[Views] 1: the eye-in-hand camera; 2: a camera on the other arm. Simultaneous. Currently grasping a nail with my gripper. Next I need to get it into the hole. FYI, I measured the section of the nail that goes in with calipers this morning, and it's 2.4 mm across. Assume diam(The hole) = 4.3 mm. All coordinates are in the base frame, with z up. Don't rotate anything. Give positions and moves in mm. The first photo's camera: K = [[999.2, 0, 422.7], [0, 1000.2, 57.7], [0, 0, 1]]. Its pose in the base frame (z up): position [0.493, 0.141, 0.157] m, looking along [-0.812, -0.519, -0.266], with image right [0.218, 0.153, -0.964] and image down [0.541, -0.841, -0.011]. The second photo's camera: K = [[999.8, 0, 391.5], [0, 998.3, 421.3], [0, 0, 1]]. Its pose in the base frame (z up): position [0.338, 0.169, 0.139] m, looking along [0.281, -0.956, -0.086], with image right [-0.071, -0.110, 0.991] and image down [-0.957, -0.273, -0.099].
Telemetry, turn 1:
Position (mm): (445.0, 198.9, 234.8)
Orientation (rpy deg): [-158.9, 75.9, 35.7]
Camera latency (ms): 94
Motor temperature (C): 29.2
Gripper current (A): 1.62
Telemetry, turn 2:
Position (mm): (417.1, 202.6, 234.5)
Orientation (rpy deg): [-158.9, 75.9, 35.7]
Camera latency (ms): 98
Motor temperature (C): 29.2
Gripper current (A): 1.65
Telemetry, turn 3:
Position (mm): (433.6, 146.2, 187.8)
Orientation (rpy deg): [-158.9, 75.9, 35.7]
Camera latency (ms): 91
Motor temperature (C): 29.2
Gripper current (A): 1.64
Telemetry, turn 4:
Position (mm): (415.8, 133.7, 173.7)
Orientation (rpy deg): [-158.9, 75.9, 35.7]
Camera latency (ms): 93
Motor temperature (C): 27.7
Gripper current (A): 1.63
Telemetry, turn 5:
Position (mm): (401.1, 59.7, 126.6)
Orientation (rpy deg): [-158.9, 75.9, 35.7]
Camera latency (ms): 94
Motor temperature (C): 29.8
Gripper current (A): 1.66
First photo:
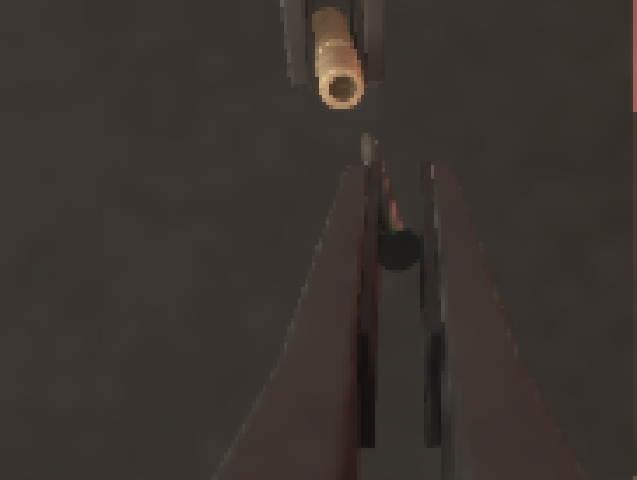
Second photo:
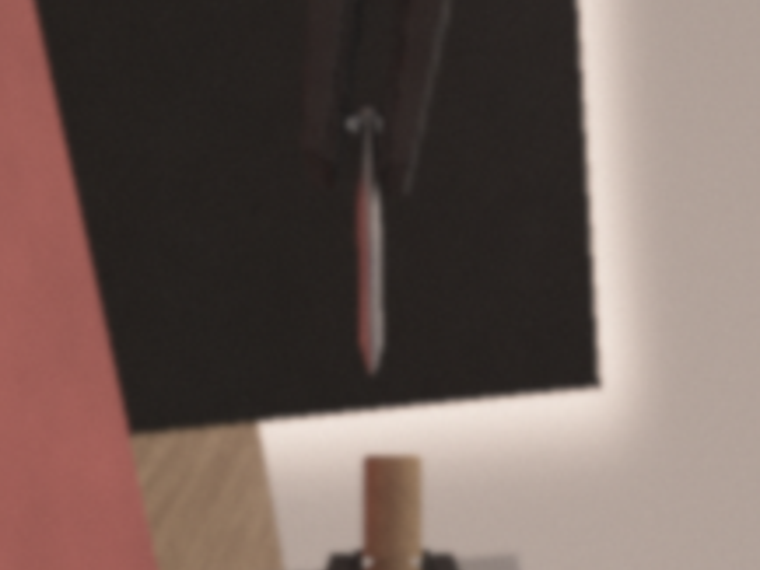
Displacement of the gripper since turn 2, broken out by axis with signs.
(-16.0, -142.9, -107.9)
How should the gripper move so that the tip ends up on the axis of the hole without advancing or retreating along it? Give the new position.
(400.1, 62.8, 129.3)
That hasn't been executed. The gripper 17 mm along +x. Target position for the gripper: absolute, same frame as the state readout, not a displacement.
(418.1, 59.7, 126.6)
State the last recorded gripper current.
1.66 A
